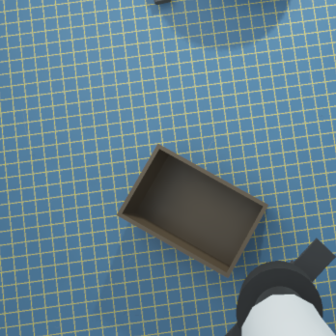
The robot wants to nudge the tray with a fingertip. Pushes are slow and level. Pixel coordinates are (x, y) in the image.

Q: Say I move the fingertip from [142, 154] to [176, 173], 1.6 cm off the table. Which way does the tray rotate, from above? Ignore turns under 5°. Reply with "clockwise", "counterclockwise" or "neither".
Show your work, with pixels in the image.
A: In the image, it goes mostly right.
The center of mass is at [197, 209].
The push's line passes above the center of mass.
Pushing right, above the center of mass, turns it clockwise.
Answer: clockwise
